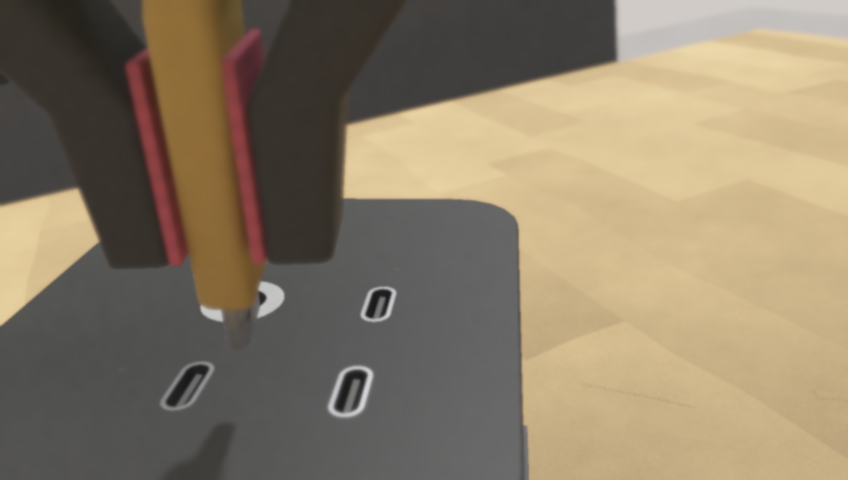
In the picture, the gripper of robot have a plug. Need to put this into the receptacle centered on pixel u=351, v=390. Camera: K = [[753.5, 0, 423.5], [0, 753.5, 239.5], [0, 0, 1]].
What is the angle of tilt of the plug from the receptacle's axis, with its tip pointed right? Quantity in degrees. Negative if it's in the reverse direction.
-1
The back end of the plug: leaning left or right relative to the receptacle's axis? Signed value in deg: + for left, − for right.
-1
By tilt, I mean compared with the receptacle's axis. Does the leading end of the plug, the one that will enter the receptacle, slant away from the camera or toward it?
away
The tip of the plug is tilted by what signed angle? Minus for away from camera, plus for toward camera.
-10°
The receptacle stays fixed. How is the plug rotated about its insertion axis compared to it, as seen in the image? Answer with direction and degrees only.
counterclockwise 6 degrees
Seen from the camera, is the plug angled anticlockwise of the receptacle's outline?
Yes
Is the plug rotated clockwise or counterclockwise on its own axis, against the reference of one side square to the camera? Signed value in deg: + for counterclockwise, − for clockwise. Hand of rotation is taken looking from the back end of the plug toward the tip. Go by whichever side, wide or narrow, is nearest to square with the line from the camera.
-17
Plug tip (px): (244, 326)
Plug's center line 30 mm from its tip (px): (205, 75)
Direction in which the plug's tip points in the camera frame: [-0.02, 0.82, 0.57]
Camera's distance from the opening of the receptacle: 9.2 cm
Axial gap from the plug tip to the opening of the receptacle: 9.4 mm
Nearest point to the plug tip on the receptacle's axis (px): (345, 322)
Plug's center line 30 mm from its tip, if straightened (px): (202, 60)
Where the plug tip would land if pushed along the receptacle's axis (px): (255, 394)
